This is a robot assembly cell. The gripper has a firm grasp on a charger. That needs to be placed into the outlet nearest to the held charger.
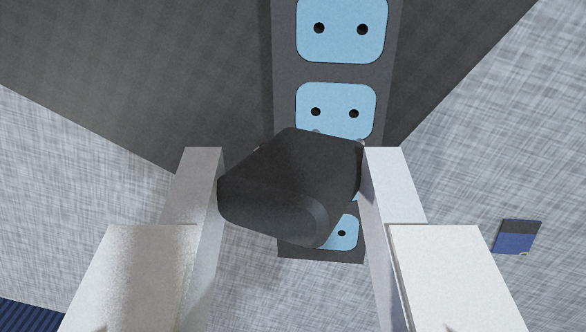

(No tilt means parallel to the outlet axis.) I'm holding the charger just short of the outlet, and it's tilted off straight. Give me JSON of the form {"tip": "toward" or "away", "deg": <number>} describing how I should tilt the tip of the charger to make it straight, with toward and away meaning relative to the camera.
{"tip": "toward", "deg": 9}

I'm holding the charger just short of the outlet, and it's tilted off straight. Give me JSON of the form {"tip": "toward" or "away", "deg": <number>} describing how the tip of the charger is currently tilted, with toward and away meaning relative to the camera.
{"tip": "away", "deg": 9}

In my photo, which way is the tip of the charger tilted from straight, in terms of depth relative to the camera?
Away from the camera

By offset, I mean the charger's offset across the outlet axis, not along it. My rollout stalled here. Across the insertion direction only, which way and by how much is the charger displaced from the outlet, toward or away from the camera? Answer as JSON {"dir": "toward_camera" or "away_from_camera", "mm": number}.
{"dir": "toward_camera", "mm": 8}

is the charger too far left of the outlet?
no

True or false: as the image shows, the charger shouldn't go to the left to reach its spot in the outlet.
False

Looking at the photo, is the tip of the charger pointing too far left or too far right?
It's pointing too far right.

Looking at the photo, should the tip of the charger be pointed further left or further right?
It should be pointed further left.
